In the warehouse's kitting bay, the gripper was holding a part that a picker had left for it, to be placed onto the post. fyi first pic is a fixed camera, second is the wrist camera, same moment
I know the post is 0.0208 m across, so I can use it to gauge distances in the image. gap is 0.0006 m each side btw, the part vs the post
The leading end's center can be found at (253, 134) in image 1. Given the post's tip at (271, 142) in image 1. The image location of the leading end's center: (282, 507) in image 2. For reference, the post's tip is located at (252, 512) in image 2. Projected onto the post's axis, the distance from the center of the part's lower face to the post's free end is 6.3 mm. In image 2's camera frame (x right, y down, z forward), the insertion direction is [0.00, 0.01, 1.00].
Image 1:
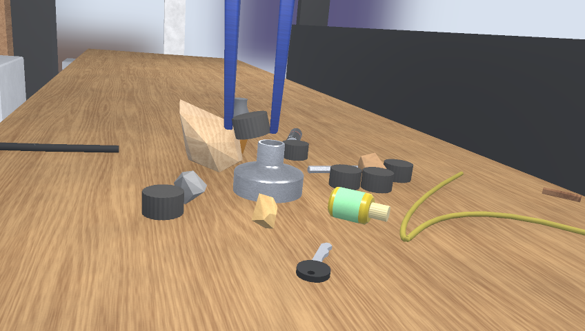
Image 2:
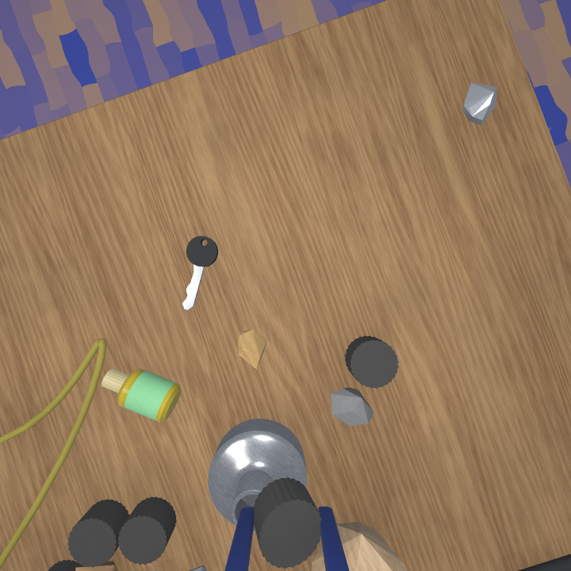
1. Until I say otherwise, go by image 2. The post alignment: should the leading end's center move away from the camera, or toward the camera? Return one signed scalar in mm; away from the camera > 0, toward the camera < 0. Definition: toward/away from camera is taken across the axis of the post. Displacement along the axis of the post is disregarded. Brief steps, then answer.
Image 2: leading end at (282, 507), post at (252, 512)
Image 1: leading end at (253, 134), post at (271, 142)
Let g be the gap along the axis, d the offset away from image 2's camera, and s the offset to the right in image 2
s ≈ 13.1 mm
In image 2 it looks -3.1 mm out along the axis: 0.6 g + 0.8 d - 0.05 s = -3.1
In image 1 it looks 4.8 mm out along the axis: 0.97 g + 0.23 d + 0.03 s = 4.8
Solving: g = 6.4 mm, d = -7.9 mm
So: 7.9
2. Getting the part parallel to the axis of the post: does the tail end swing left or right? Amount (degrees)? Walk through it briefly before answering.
Leading end at (282, 507)
10 mm back along its center line: (288, 524)
If it were straight, that would be at (281, 525)
The difference has a component of 6.4 px right
At about 2.4 px/mm, that's 6.4 / 2.4 = 2.7 mm
Its tail end leans asin(2.7 / 10) = 16° that way, so its leading end points left
So: 16° left
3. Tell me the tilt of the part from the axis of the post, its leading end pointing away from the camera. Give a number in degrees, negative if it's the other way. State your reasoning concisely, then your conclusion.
Leading end at (282, 507)
10 mm back along its center line: (288, 524)
If it were straight, that would be at (281, 525)
The difference has a component of 0.8 px toward the camera
At about 2.42 px/mm, that's 0.8 / 2.42 = 0.3 mm
Its tail end leans asin(0.3 / 10) = 2° that way, so its leading end points away from the camera
So: 2
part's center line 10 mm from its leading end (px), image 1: (250, 121)
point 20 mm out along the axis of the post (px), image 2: (247, 549)
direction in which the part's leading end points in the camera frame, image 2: [-0.27, 0.02, 0.96]
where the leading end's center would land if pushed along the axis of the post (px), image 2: (282, 498)
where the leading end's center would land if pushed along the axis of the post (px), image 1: (252, 142)
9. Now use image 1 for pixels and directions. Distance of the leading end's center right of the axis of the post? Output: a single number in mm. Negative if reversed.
-14.2
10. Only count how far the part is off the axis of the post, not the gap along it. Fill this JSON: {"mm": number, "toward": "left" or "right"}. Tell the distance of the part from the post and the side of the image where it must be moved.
{"mm": 14.2, "toward": "right"}
